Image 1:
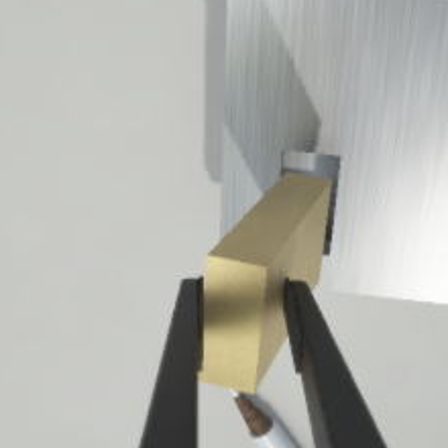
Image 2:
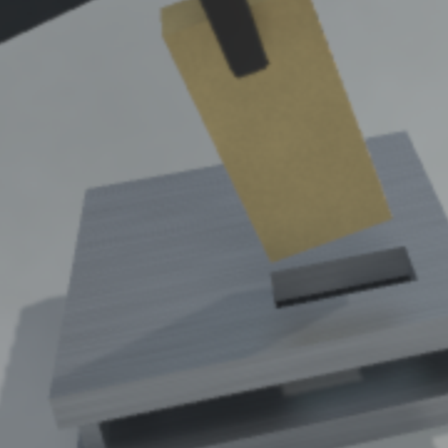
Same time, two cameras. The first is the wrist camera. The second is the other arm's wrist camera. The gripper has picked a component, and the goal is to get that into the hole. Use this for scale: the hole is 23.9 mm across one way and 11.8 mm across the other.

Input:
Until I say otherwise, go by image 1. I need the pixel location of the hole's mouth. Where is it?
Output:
(306, 204)
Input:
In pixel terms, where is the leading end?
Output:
(303, 226)
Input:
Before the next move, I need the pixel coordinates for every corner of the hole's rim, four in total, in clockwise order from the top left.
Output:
(281, 149), (341, 156), (329, 255), (274, 249)
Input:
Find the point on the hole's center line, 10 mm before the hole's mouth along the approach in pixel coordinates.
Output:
(302, 230)
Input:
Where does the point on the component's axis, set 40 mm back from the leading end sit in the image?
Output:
(239, 314)
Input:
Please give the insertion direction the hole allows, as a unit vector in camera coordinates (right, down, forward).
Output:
[0.15, -0.48, 0.87]
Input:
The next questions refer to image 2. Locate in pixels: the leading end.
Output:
(327, 224)
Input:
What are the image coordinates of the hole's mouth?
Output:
(342, 276)
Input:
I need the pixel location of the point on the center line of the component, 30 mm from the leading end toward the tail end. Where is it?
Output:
(265, 78)
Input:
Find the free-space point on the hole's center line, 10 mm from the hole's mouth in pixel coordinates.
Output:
(334, 225)
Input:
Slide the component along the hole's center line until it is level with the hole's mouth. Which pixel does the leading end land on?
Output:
(336, 277)
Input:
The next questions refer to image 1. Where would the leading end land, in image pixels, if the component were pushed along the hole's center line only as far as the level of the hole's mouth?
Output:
(307, 200)
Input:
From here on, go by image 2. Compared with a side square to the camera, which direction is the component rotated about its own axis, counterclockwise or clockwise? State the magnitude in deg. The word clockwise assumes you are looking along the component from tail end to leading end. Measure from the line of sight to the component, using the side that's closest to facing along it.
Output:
Clockwise, 5 degrees
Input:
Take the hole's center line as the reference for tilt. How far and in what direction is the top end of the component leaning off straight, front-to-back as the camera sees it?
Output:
10° toward the camera
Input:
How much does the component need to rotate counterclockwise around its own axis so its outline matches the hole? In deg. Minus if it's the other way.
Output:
0
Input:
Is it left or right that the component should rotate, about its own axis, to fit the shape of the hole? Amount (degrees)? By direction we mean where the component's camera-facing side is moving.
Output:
0 degrees
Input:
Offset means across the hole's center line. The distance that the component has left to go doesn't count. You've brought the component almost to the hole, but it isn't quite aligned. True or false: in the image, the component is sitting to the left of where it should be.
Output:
True
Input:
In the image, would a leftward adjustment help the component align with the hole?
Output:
No
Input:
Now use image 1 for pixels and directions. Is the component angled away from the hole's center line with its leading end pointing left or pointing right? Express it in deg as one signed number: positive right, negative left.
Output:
10
